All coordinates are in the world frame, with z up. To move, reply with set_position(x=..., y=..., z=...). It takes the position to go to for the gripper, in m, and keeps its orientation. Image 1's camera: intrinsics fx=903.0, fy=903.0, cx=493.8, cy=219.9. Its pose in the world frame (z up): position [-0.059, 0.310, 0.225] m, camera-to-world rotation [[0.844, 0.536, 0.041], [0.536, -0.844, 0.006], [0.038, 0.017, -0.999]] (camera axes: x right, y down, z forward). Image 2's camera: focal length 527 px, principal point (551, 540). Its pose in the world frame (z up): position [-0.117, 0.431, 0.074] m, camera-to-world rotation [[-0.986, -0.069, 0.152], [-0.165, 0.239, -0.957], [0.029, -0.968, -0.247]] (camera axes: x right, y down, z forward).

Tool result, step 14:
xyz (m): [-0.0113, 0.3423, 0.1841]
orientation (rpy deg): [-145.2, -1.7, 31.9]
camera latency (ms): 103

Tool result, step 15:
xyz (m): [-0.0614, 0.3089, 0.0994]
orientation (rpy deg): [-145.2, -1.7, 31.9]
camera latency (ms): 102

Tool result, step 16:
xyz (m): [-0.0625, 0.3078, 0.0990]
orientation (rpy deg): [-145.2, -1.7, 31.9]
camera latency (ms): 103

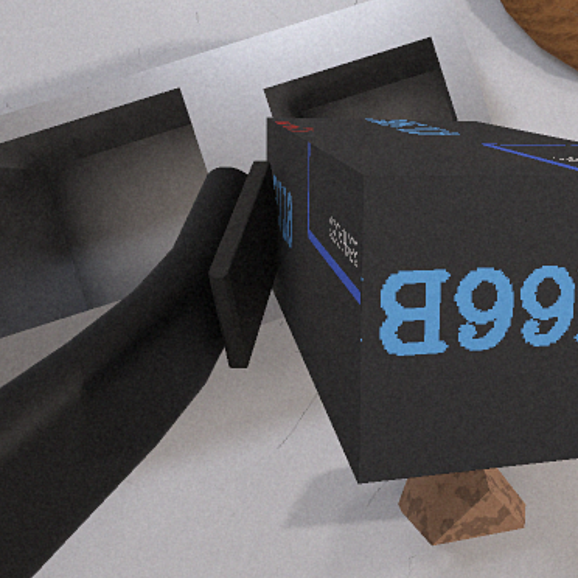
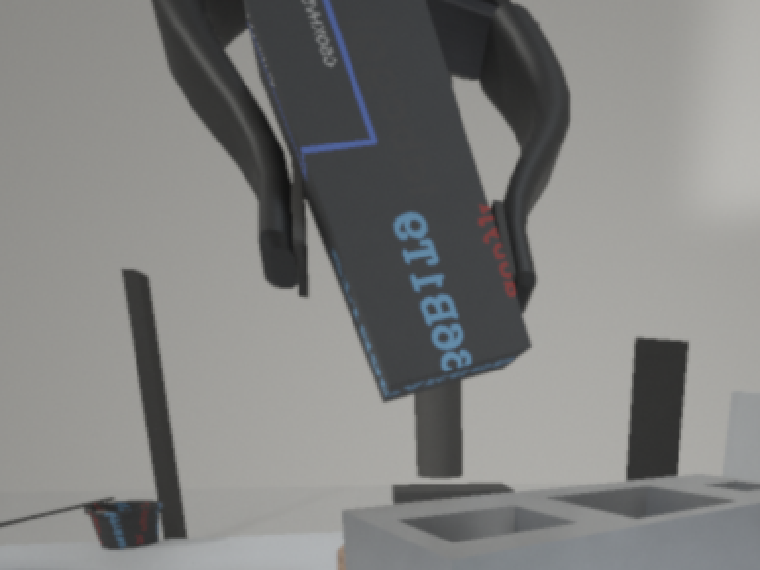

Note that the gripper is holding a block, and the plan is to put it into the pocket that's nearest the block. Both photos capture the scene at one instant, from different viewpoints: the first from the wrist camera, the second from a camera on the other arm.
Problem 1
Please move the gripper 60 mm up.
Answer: set_position(x=-0.0625, y=0.3078, z=0.1590)
